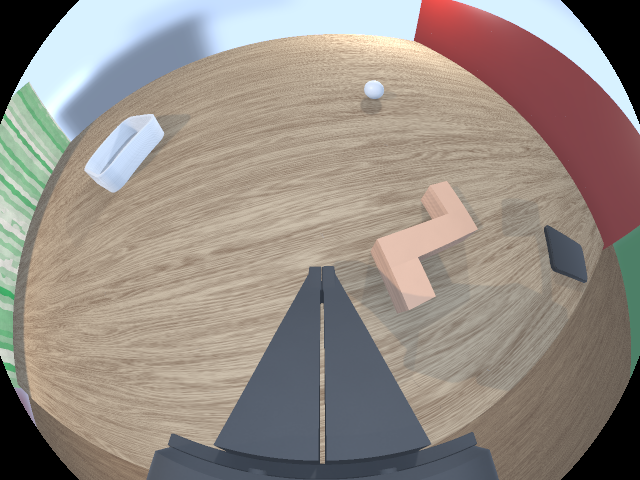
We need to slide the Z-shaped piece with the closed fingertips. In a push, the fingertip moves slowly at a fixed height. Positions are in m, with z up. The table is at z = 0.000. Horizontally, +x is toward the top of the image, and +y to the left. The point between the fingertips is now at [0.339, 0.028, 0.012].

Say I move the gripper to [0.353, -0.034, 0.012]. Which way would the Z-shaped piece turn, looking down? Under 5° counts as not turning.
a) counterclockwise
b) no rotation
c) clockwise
b

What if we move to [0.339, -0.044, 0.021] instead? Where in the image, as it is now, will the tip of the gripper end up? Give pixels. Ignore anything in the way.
[418, 267]
